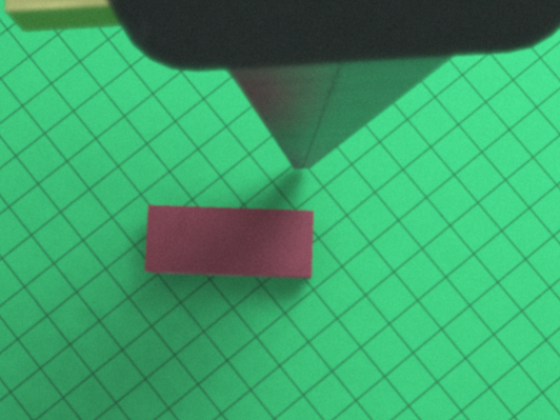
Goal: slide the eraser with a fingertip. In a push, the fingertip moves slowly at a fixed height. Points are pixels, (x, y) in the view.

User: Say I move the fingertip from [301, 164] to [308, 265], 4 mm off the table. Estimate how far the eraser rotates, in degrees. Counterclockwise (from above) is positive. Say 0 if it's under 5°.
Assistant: -30

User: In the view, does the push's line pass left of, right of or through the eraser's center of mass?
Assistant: Right of it
